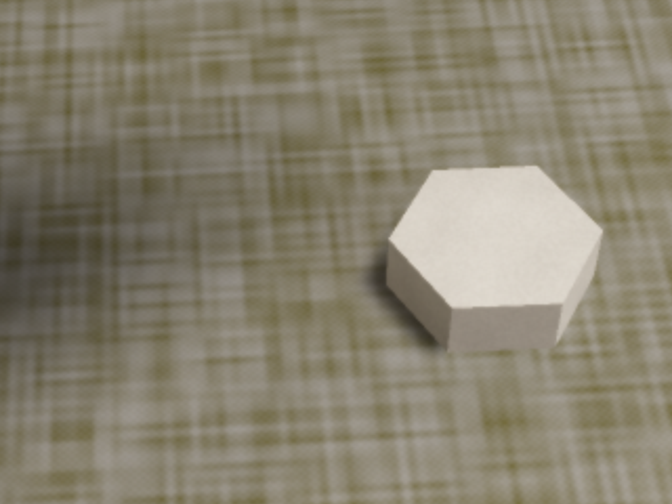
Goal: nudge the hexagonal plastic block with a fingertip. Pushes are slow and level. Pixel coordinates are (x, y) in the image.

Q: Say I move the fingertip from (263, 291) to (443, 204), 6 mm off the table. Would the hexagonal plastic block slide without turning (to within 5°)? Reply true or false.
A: false
